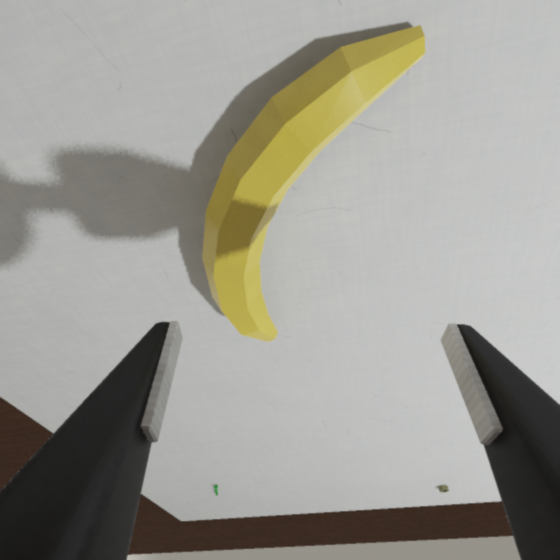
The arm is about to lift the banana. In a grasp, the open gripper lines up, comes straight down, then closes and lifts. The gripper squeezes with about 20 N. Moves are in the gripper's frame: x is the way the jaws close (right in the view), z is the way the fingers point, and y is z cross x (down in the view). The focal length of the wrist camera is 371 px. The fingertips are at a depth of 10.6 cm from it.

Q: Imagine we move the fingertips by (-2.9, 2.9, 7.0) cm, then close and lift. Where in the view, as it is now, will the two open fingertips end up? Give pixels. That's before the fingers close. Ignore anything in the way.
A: (158, 252) and (317, 253)

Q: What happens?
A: It's held firmly, and lifts cleanly.

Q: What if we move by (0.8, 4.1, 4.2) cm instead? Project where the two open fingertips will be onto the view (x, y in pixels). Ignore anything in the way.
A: (234, 312) and (403, 314)

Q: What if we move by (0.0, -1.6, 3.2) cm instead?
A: (191, 218) and (428, 220)

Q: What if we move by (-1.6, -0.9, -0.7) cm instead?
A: (105, 325) and (400, 328)
